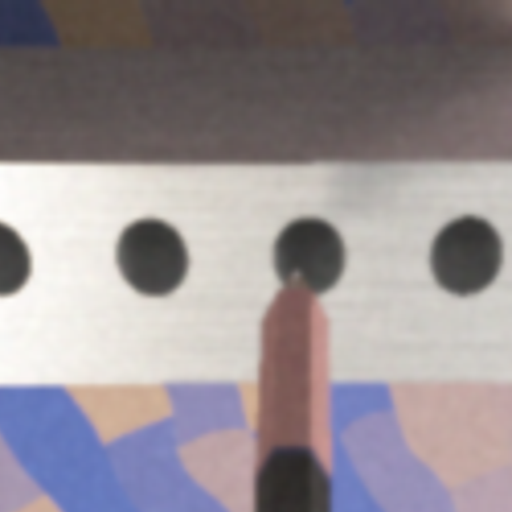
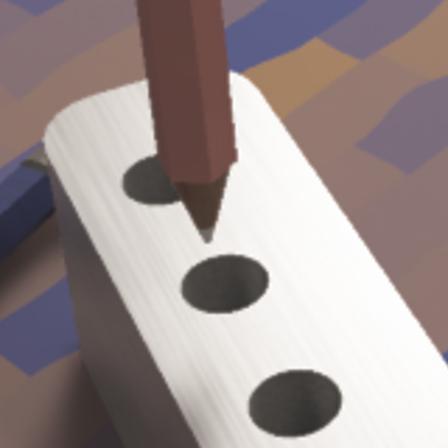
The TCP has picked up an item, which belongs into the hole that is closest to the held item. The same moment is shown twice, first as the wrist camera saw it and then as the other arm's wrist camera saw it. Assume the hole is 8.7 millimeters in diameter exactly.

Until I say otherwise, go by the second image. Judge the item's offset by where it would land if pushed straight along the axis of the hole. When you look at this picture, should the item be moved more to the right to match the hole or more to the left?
right
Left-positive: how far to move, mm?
-1.2 mm
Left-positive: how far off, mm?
1.2 mm
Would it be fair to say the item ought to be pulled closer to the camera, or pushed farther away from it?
pushed
